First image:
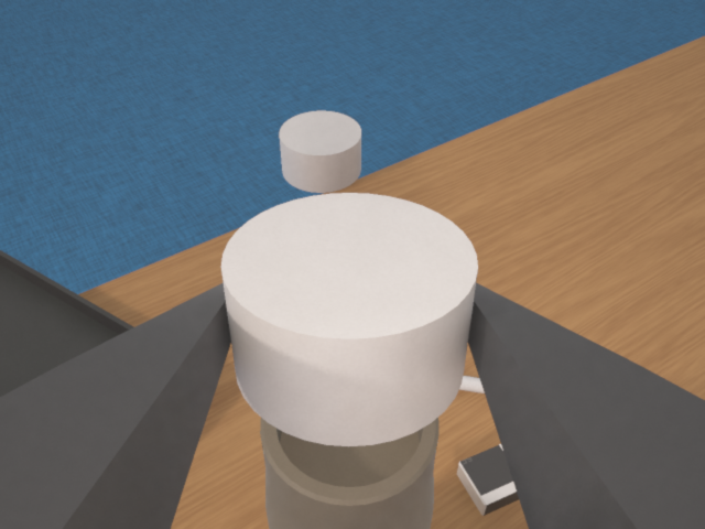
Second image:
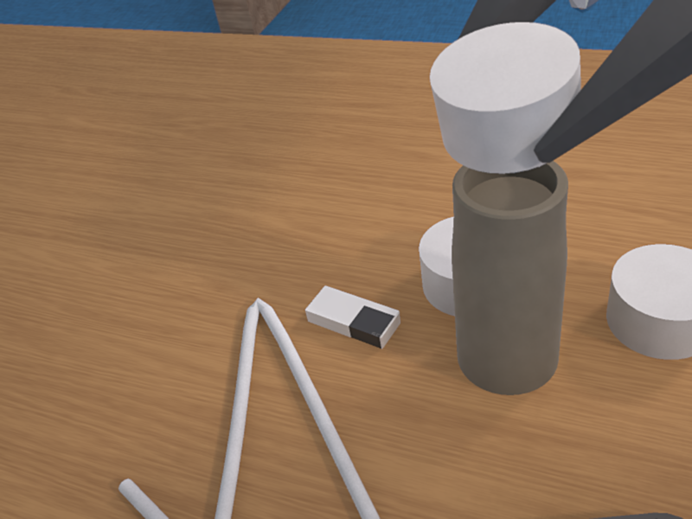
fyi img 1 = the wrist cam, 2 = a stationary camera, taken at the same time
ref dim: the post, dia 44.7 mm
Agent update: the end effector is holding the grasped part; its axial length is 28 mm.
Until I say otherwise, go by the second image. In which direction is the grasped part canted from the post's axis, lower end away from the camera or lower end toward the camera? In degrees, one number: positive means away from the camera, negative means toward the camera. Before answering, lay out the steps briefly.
If it were straight, the grasped part would be seen about 57° from end-on
It's seen about 51° from end-on
Its upper end leans 57 - 51 = 6° toward the camera, so its lower end points away from the camera
Answer: 6
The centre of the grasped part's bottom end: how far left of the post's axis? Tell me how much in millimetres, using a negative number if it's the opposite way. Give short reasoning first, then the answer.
Lower end at [510, 127], post at [509, 180]
Gap along the axis ≈ 24.9 mm
Pushed straight on, it lands at [509, 180]
Its miss has a component of 0.6 px right
Scale that way ≈ 2.6 px/mm
Offset = 0.6 / 2.6 = 0.2 mm
Answer: -0.2
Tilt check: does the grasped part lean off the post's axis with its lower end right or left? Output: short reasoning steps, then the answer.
Lower end at [510, 127]
20 mm back along its center line: [505, 82]
If it were straight, that would be at [511, 78]
The difference has a component of 6.1 px left
At about 2.91 px/mm, that's 6.1 / 2.91 = 2.1 mm
Its upper end leans asin(2.1 / 20) = 6° that way, so its lower end points right
Answer: right
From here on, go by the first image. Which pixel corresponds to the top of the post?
[349, 418]
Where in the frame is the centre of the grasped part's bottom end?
[349, 356]
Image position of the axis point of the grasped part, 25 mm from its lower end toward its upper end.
[349, 265]
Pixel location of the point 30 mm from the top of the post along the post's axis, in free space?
[349, 340]
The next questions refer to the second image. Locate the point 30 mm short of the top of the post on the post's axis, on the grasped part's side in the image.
[510, 115]
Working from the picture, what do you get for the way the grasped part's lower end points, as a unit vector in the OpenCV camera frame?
[0.26, 0.65, 0.71]
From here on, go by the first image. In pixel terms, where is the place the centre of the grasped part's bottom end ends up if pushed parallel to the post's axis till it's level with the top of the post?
[349, 419]
